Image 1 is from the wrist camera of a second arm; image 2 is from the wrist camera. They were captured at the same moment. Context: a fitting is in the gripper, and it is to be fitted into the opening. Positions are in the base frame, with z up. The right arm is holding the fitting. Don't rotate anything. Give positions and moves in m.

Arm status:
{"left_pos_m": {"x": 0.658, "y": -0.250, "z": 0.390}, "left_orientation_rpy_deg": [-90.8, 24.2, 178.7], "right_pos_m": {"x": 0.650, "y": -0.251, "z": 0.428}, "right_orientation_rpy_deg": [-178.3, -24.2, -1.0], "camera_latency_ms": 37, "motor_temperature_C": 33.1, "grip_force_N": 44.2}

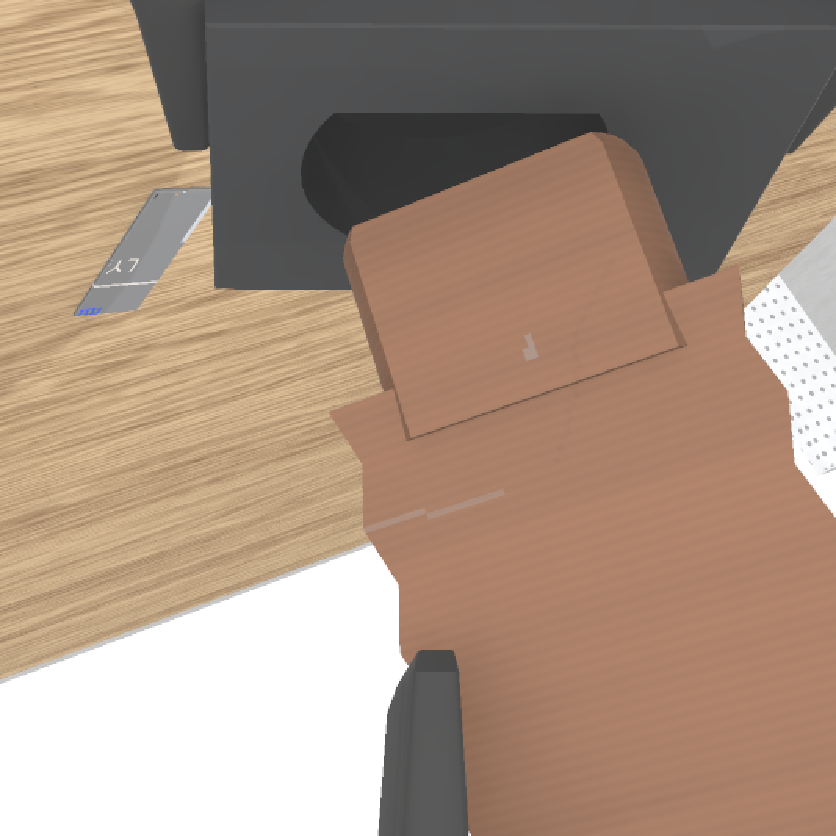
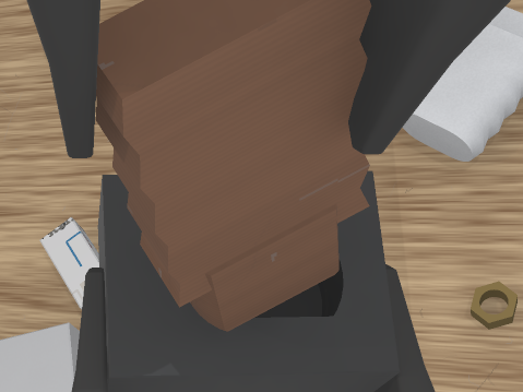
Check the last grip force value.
44.2 N
